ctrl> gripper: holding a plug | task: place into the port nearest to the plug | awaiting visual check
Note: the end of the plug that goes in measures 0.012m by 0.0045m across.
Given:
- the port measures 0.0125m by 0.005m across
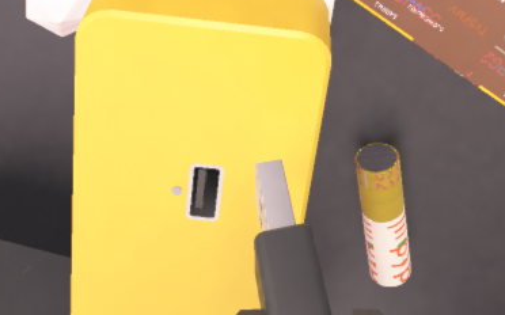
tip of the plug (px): [268, 180]
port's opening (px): [204, 192]
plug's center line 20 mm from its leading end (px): [292, 299]
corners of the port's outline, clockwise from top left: [194, 166], [220, 168], [214, 218], [189, 215]
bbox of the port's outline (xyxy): [189, 166, 220, 218]
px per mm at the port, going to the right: 5.2
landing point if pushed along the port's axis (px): [271, 126]
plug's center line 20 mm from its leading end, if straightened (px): [261, 279]

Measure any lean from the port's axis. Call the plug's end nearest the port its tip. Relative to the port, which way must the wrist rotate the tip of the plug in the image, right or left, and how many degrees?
Right, 14.7 degrees

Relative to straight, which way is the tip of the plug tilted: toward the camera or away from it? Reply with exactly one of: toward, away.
toward

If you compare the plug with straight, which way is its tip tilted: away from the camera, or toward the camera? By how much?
Toward the camera, 15.1 degrees

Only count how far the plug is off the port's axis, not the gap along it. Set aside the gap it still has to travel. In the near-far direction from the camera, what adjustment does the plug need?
Move it farther from the camera.

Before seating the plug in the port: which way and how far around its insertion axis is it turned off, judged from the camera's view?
counterclockwise 7.7°

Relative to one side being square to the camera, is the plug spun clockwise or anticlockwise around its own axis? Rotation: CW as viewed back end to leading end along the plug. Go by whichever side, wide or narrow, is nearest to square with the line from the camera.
clockwise
